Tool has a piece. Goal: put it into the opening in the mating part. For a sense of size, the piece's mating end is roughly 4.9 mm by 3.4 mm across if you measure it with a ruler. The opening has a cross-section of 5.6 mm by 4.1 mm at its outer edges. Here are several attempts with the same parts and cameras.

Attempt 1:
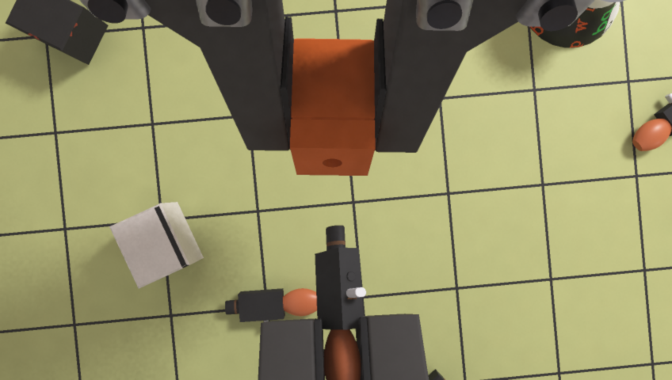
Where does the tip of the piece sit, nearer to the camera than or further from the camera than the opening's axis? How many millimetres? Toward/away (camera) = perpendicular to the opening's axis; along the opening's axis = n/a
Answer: 1.5 mm further
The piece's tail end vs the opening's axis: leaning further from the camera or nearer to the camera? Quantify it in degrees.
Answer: 0.1 degrees further
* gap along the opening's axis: 13.3 mm

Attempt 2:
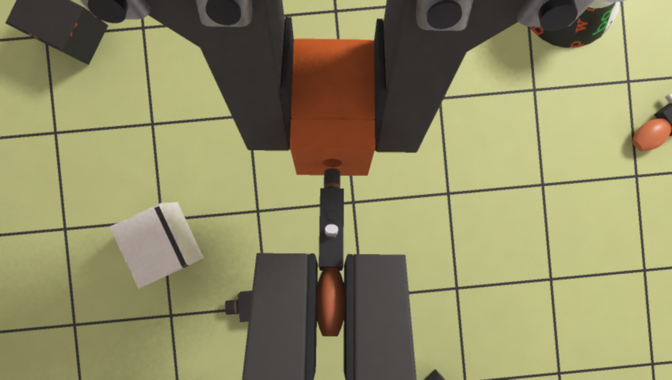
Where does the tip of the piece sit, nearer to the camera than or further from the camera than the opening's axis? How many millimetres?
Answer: 0.0 mm
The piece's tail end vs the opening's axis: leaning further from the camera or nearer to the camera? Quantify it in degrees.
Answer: 0.0 degrees
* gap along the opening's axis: 1.9 mm

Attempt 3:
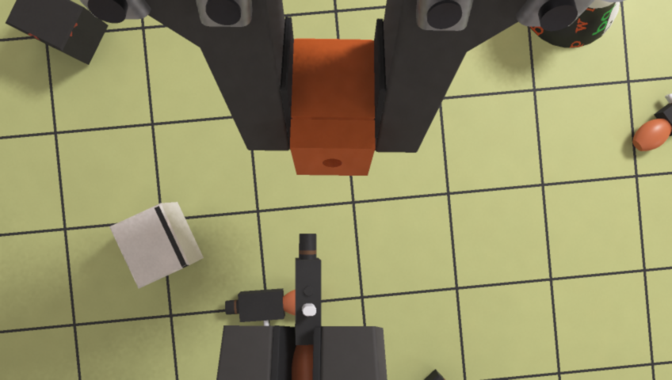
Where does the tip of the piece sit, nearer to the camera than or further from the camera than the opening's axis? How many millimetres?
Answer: 2.5 mm nearer
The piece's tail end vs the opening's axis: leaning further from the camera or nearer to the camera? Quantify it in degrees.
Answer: 9.4 degrees further
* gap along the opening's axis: 15.4 mm

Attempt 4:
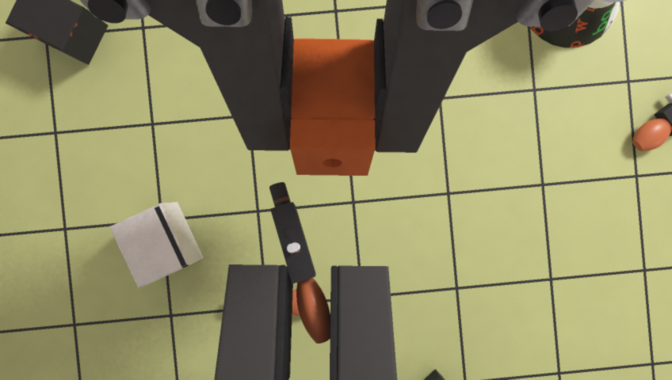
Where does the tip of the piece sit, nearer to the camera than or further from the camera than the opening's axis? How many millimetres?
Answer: 1.0 mm further
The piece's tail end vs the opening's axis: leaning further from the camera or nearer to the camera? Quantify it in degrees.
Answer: 6.8 degrees further
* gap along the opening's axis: 4.8 mm

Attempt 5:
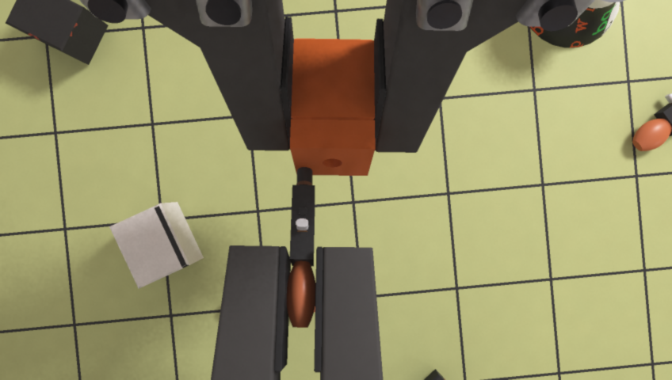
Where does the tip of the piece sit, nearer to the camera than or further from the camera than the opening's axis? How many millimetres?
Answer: 4.2 mm further
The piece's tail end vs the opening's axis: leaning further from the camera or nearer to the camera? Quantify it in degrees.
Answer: 2.6 degrees nearer
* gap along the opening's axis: 0.5 mm

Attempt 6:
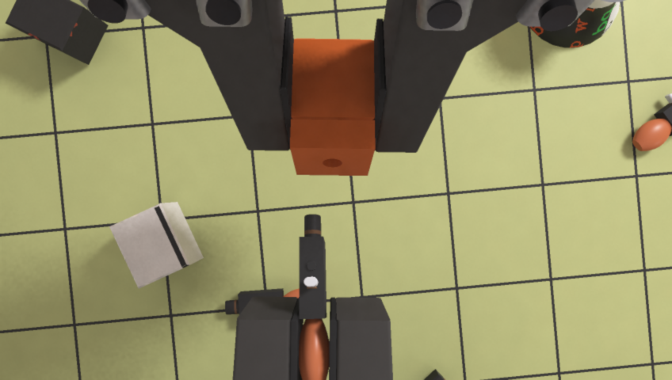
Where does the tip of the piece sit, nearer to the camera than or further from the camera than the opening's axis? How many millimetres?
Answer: 0.4 mm further
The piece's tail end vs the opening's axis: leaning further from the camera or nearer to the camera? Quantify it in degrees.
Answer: 0.1 degrees further
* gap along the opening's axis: 11.4 mm

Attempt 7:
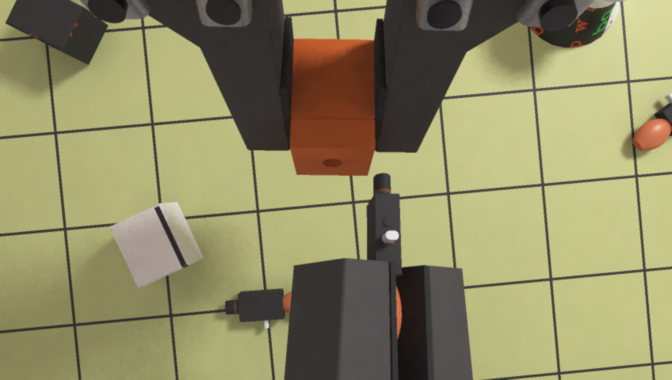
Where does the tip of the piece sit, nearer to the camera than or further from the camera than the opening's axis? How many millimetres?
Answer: 2.3 mm nearer
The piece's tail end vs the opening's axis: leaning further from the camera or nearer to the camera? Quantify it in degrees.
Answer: 2.0 degrees nearer
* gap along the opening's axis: 3.7 mm

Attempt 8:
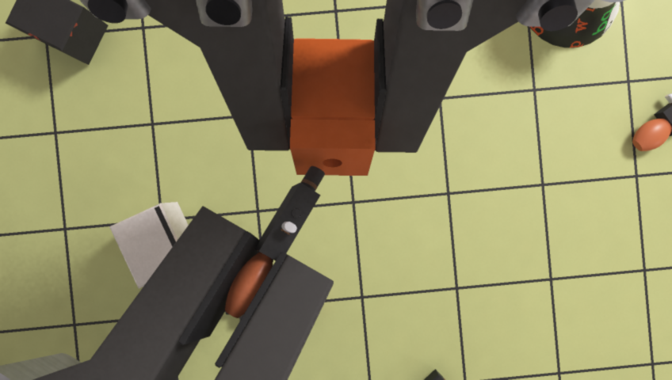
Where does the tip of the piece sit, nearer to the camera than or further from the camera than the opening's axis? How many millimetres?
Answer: 1.3 mm nearer
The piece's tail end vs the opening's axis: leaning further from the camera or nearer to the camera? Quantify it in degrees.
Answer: 2.4 degrees further
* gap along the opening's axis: 2.1 mm
